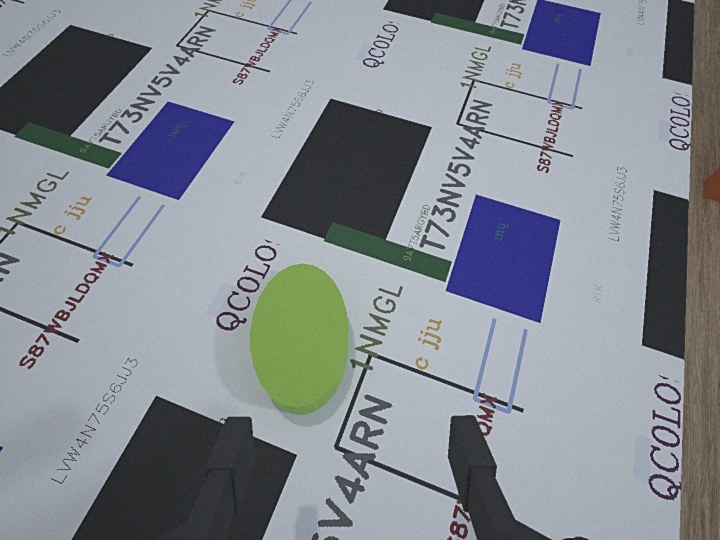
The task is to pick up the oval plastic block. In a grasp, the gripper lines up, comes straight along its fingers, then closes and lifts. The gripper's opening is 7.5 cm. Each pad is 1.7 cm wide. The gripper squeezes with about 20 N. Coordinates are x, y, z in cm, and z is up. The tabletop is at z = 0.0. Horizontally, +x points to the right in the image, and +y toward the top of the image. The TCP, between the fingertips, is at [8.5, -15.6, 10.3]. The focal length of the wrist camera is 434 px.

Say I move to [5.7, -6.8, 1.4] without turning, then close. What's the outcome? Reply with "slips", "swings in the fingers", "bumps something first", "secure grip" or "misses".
secure grip
